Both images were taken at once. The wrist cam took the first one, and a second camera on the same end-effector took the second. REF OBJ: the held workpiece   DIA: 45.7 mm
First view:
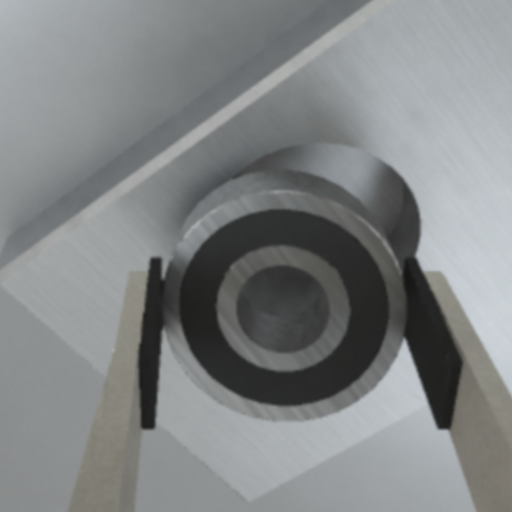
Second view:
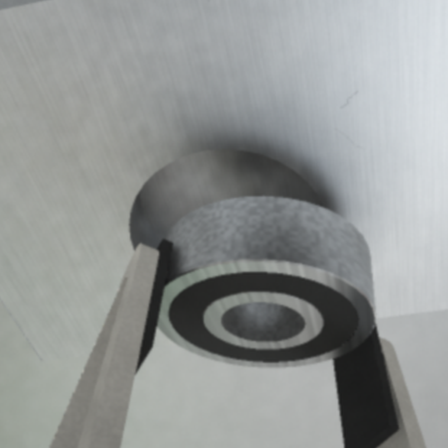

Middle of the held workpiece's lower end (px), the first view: (281, 276)
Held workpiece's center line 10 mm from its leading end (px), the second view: (263, 303)
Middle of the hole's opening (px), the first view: (313, 237)
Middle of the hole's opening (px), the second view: (229, 237)
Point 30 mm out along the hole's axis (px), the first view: (337, 337)
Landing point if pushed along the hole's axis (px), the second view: (265, 239)
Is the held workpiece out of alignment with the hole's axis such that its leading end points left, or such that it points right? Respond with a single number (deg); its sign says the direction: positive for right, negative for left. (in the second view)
+2
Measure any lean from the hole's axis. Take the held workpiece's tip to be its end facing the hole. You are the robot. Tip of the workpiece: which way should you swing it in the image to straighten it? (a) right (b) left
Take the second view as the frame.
b
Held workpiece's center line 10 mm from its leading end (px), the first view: (282, 298)
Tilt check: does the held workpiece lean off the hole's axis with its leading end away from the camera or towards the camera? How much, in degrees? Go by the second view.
Towards, 15°
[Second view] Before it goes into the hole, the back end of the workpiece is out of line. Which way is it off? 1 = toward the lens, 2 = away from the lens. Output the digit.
2
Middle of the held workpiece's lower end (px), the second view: (265, 264)
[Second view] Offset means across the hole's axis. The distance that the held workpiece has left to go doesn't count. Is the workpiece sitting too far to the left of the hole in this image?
No
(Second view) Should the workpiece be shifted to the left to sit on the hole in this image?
Yes
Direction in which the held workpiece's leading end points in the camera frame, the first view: [0.09, -0.14, 0.99]
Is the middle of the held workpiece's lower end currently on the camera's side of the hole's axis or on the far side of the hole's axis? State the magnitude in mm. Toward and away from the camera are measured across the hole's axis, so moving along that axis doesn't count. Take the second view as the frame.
Far side, 0.3 mm
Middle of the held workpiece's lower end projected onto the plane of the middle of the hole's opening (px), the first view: (277, 250)
